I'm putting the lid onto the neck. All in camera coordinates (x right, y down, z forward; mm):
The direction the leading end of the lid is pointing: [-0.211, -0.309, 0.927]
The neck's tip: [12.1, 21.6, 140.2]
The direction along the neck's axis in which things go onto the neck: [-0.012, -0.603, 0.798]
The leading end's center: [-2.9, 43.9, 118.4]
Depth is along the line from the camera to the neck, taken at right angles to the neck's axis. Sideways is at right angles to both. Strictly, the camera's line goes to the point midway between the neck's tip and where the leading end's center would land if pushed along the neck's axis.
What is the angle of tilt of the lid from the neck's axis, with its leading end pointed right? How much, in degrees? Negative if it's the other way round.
-12
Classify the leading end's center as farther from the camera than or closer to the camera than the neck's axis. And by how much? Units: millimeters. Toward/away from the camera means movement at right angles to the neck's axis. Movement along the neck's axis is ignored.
farther, 3.8 mm
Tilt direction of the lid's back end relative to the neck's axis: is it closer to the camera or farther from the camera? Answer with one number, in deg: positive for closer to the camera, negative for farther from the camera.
18
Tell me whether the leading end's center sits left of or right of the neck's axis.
left
